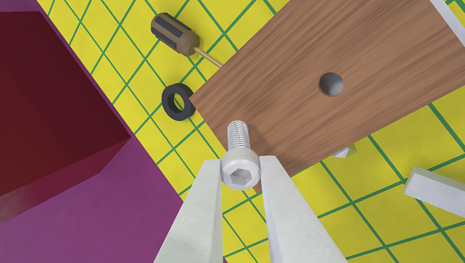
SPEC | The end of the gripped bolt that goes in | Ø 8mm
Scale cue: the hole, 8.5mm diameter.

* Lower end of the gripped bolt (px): [237, 128]
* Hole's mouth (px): [330, 84]
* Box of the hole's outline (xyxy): [317, 72, 343, 97]
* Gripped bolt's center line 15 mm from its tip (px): [239, 151]
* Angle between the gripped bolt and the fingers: 0°
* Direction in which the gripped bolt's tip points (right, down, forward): [-0.02, -0.53, 0.85]
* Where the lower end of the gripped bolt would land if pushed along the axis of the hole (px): [248, 121]
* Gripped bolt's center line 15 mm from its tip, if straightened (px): [216, 142]

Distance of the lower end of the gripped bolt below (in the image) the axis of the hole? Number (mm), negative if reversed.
19

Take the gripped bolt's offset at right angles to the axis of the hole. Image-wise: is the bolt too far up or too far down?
Too far down

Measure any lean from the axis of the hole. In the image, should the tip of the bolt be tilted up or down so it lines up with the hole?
down

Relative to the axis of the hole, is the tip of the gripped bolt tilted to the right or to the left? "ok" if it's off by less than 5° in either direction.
Left

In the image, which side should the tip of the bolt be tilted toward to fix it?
Right
